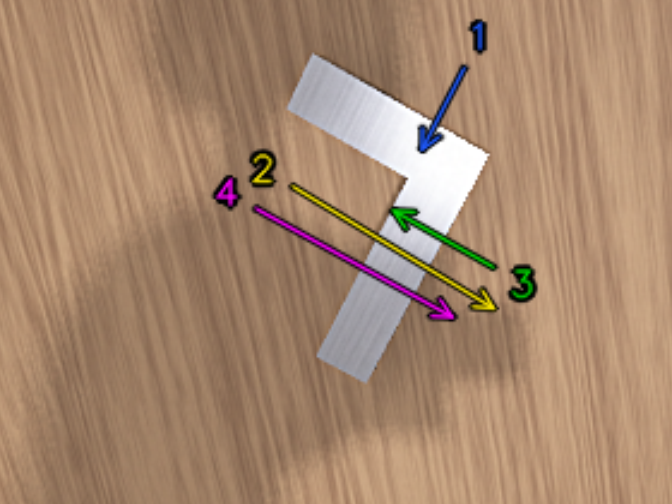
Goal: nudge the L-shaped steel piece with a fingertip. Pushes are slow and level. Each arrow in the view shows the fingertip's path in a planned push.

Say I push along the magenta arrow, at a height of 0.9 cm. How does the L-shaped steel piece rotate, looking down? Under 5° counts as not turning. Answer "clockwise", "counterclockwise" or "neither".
counterclockwise
